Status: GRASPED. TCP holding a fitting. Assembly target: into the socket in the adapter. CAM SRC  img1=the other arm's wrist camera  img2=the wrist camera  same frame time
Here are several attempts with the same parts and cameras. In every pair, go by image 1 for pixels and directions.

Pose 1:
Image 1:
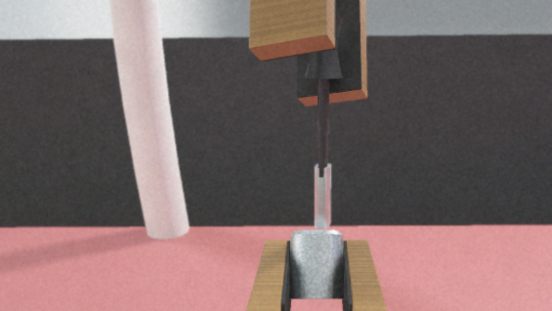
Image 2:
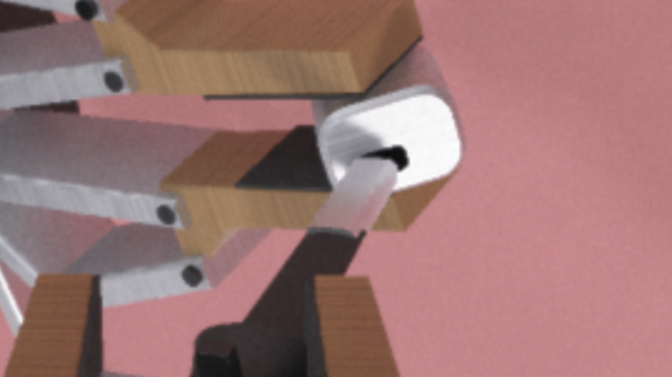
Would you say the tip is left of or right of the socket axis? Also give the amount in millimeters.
left, 0.2 mm
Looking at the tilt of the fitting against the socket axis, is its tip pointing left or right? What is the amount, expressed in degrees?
left, 1°
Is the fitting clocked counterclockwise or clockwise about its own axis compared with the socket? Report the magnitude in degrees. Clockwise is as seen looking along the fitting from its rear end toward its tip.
clockwise, 8°
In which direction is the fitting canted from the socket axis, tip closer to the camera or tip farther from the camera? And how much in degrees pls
farther, 27°
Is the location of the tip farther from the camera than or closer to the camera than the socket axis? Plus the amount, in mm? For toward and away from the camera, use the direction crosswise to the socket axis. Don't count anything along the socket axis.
closer, 1.8 mm

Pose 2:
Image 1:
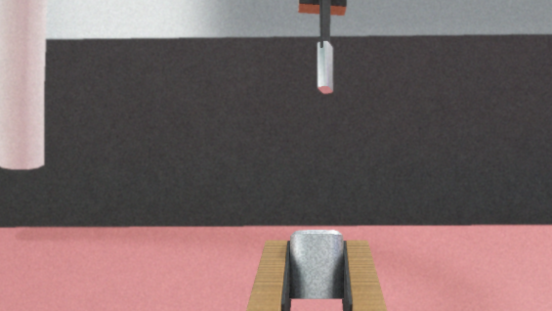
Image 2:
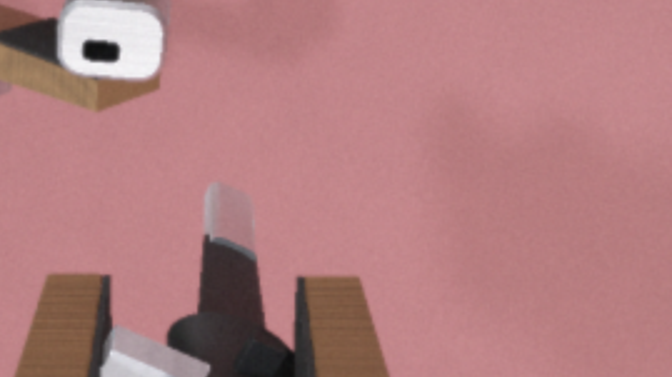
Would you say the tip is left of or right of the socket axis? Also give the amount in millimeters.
right, 1.1 mm
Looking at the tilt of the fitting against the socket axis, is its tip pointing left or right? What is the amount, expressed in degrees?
0°
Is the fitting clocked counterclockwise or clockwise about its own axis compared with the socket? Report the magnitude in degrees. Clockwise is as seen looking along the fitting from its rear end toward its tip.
clockwise, 22°
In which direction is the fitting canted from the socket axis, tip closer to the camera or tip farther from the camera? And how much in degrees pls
0°
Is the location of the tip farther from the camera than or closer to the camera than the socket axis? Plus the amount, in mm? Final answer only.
farther, 26.8 mm

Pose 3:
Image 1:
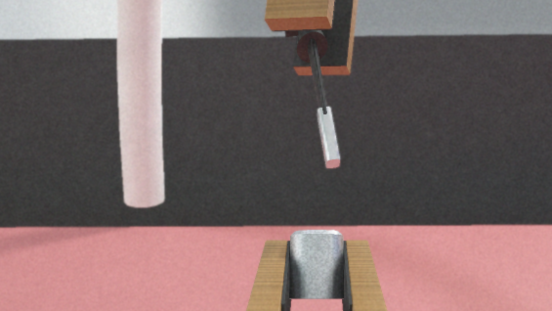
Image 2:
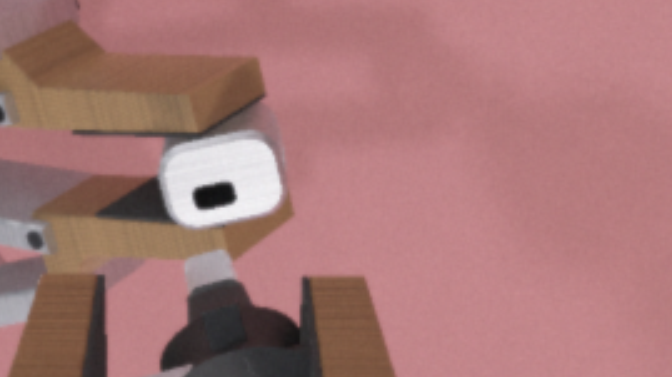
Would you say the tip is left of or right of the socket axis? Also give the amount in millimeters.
right, 3.7 mm
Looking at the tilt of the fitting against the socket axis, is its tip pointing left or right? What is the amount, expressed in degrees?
right, 9°
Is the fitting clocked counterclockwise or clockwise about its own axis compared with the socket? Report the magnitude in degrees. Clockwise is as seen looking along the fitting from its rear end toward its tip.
counterclockwise, 1°
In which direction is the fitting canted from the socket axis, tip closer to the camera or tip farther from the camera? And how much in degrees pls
closer, 7°
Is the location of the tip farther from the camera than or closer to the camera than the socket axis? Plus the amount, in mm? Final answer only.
closer, 1.4 mm

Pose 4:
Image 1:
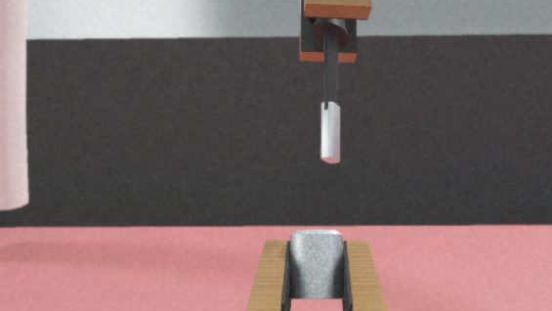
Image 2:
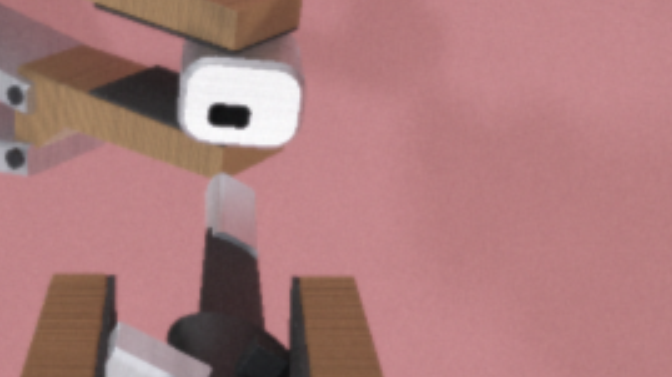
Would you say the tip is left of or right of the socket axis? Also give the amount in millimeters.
right, 2.8 mm
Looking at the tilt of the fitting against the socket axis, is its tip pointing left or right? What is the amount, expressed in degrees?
left, 1°
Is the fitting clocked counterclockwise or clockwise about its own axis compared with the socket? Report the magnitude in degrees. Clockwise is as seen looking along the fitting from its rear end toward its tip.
clockwise, 26°
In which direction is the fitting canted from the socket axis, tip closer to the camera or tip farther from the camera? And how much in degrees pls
0°
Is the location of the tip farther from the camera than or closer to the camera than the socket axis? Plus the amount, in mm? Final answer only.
farther, 0.3 mm

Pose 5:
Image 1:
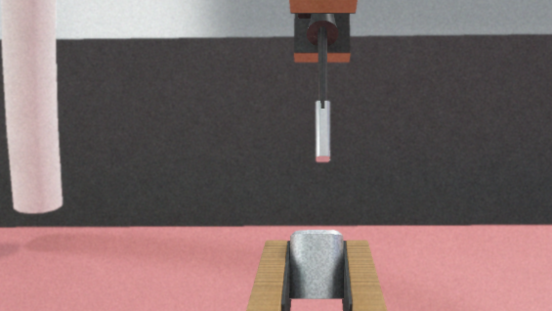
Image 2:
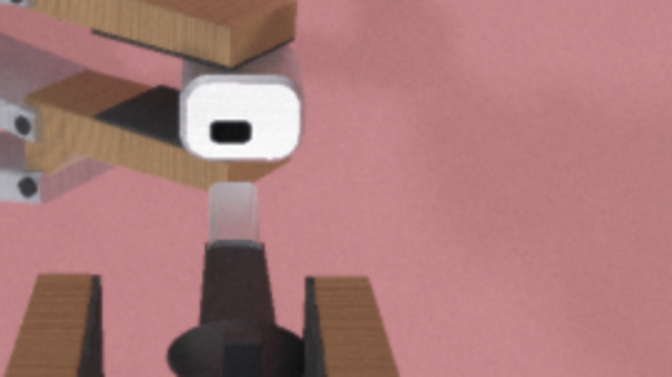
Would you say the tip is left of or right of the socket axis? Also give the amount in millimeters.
0.0 mm
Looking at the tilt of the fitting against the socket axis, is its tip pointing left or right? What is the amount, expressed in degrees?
0°
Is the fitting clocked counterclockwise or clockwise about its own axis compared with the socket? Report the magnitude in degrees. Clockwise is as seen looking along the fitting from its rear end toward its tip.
0°
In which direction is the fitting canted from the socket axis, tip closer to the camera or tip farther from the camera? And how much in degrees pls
0°
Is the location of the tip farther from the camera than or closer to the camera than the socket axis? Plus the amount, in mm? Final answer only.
0.0 mm

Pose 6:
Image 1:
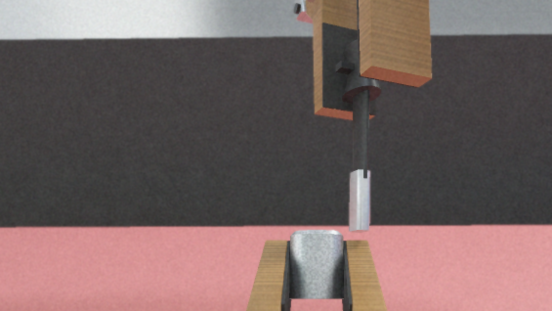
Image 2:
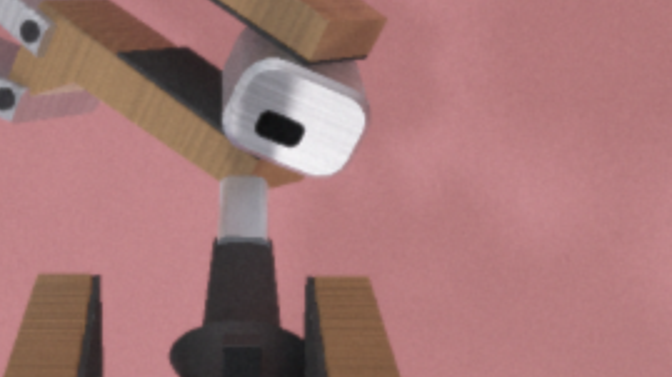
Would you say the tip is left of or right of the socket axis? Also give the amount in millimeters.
right, 12.3 mm
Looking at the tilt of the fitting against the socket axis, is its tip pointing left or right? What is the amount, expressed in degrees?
left, 2°
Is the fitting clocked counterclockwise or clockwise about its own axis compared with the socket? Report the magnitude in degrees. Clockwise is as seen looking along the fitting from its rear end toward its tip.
counterclockwise, 23°
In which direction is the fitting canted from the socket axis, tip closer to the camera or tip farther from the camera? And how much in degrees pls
farther, 1°
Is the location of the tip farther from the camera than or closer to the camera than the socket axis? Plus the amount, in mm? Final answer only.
closer, 0.5 mm
